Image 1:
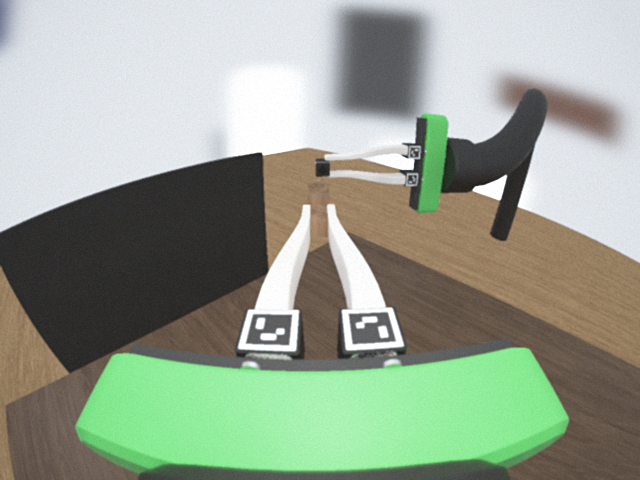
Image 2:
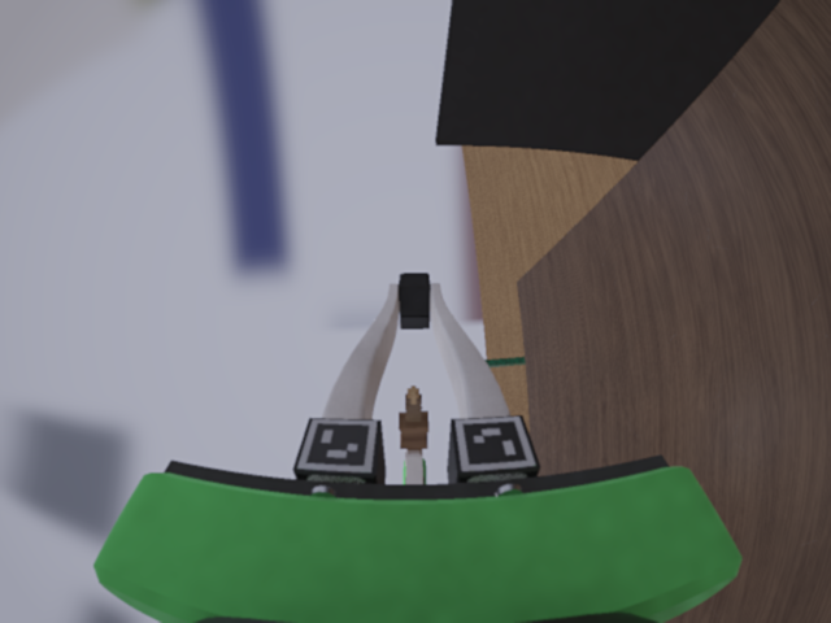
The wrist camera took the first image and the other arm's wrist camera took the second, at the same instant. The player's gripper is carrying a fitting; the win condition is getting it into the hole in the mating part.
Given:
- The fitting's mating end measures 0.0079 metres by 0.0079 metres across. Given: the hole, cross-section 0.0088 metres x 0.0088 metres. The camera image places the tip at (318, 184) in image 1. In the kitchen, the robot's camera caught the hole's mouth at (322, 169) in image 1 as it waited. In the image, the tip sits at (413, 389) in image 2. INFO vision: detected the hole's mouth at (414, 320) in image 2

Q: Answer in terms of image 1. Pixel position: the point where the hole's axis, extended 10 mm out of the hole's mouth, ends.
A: (322, 172)
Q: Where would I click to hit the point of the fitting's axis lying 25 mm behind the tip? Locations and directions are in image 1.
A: (318, 194)
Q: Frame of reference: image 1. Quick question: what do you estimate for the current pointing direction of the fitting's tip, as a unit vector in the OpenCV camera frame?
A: [-0.01, -0.47, 0.88]
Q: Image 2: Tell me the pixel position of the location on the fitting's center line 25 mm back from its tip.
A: (413, 414)
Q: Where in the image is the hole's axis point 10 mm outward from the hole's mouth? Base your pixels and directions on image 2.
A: (415, 335)
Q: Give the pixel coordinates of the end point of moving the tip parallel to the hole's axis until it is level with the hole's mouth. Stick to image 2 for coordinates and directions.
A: (412, 315)
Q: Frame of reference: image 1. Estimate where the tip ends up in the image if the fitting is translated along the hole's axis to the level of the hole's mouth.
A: (318, 168)
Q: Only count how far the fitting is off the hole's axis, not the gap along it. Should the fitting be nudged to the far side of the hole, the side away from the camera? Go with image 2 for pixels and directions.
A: No
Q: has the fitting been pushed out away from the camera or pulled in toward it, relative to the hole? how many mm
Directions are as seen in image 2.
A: pushed out away from the camera, 4.5 mm
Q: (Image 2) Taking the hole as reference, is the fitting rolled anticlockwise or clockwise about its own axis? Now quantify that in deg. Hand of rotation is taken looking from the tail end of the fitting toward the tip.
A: Can't tell exactly from this view: somewhere between 23° clockwise and 8° anticlockwise. A closer look or another angle would help.
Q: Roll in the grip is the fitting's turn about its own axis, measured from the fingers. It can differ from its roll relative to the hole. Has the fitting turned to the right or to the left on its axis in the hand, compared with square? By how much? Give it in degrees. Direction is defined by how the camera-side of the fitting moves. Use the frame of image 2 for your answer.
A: Unclear from this view: somewhere between 13° left and 17° right. I'd look again from closer, or from another side.
